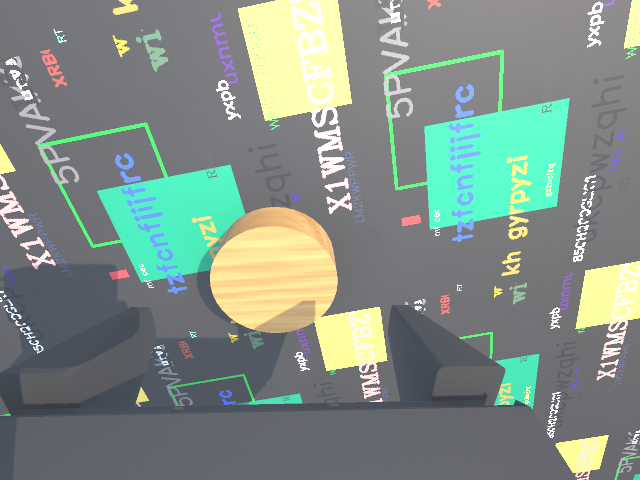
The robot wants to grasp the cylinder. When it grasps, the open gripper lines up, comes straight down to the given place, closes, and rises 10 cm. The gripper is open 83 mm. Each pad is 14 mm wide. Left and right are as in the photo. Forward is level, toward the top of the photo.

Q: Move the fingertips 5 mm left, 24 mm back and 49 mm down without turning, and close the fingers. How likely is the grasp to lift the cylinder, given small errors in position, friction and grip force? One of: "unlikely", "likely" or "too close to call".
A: unlikely

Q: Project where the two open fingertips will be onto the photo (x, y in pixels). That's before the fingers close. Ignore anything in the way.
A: (189, 295) and (355, 294)

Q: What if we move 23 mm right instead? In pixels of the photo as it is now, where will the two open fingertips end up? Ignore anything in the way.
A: (219, 319) and (450, 317)

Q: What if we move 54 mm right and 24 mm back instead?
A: (310, 366) and (520, 363)

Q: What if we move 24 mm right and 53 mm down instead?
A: (244, 248) and (415, 248)
